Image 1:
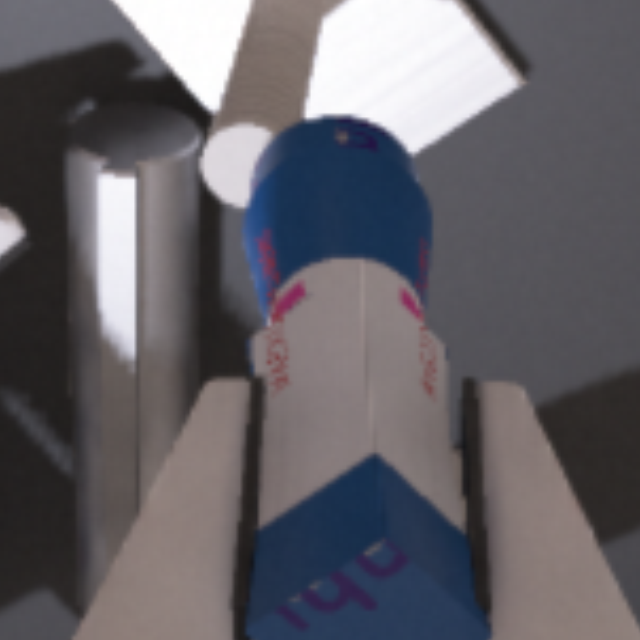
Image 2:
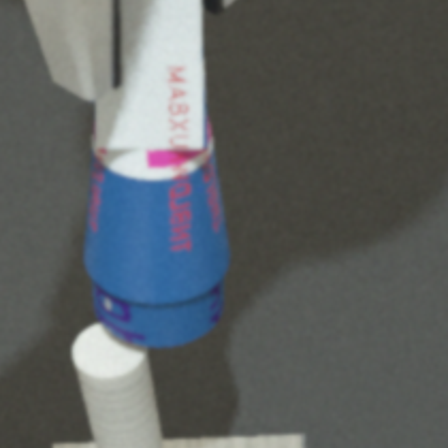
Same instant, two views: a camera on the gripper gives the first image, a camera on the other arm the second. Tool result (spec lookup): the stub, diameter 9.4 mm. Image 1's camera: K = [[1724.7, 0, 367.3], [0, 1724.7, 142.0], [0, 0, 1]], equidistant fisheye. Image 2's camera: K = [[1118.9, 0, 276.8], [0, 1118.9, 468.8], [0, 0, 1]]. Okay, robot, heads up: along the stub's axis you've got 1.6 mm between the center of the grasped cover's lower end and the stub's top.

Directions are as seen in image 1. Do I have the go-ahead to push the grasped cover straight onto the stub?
Not yet. Tilt the grasped cover's back end 6° left, pivoting on its leading end. Shift the grasped cover 9.0 mm left. Then guide it straight on.
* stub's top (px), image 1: (247, 166)
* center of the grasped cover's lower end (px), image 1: (334, 188)
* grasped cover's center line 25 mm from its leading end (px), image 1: (345, 326)
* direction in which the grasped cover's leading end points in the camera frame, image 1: [-0.05, -0.46, 0.89]
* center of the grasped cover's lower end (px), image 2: (159, 303)
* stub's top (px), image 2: (109, 349)
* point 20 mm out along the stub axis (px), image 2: (84, 235)
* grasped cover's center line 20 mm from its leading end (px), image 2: (154, 176)
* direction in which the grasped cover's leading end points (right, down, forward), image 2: [-0.05, 0.63, 0.77]
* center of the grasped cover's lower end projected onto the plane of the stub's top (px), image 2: (160, 311)
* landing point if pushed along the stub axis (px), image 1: (335, 181)
